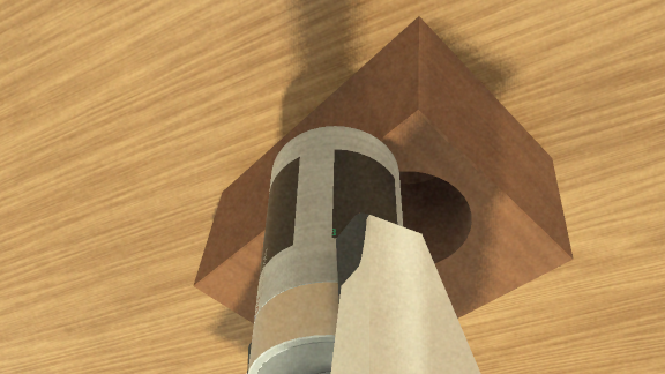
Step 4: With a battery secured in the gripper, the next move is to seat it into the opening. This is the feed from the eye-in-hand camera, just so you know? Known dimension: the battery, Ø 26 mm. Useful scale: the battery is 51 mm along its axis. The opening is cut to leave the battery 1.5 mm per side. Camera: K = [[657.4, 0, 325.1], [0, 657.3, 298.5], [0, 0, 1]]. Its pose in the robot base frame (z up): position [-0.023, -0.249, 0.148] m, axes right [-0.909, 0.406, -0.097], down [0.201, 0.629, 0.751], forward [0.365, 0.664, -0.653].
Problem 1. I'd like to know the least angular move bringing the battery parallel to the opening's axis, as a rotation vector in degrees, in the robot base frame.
[3, 3, 0]
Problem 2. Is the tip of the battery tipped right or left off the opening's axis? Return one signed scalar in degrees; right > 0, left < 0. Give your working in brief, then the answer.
Tip at (335, 178)
30 mm back along its center line: (333, 289)
If it were straight, that would be at (320, 286)
The difference has a component of 12.5 px right
At about 5.71 px/mm, that's 12.5 / 5.71 = 2.2 mm
Its back end leans asin(2.2 / 30) = 4° that way, so its tip points left
Answer: -4
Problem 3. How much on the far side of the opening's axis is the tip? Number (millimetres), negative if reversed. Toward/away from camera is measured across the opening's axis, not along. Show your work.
Tip at (335, 178), opening at (405, 223)
Gap along the axis ≈ 3.6 mm
Pushed straight in, it lands at (336, 167)
Its miss has a component of 51.2 px to the near side
Scale that way ≈ 3.6 px/mm
Offset = 51.2 / 3.6 = 14.2 mm
Answer: -14.2
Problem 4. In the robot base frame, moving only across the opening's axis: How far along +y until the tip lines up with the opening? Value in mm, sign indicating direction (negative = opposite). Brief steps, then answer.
Move right ≈ 15.6 mm, along [-0.91, 0.41, 0.00]
Move to the far side ≈ 14.2 mm, along [0.41, 0.91, 0.00]
y: 15.6 × 0.41 + 14.2 × 0.91 = 19.3 mm
Answer: 19.3
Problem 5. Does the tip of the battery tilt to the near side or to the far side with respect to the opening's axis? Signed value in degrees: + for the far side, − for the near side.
-1
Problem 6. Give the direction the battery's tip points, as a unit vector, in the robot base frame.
[0.06, -0.05, -1.00]
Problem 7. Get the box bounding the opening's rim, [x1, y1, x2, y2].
[341, 171, 471, 268]
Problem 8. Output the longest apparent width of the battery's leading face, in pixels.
127
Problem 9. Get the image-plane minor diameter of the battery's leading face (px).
99
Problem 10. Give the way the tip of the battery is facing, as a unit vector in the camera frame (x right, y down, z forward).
[0.02, -0.77, 0.64]
